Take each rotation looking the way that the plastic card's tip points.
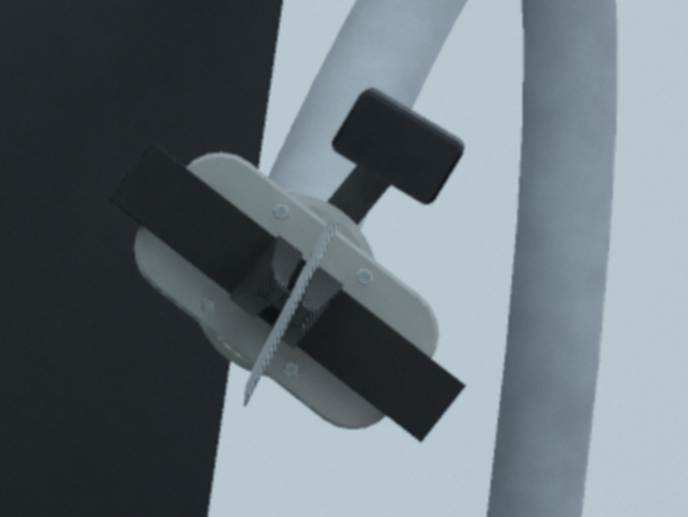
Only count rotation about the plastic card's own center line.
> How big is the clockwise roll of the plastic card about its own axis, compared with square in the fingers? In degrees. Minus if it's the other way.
11

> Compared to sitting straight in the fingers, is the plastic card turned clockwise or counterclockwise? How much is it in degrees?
11 degrees clockwise
